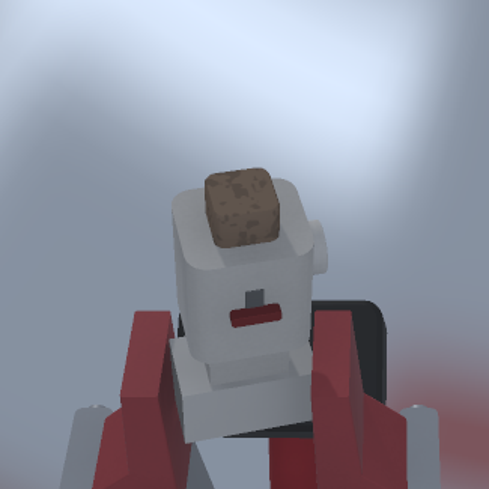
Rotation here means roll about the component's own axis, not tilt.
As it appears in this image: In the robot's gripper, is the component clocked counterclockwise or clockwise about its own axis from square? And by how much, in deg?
Counterclockwise, 16 degrees
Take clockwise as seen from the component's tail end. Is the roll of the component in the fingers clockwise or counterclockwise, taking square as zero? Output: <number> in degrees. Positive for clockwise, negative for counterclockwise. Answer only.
16
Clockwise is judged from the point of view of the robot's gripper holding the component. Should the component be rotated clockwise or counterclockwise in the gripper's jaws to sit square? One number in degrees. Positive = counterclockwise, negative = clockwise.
16
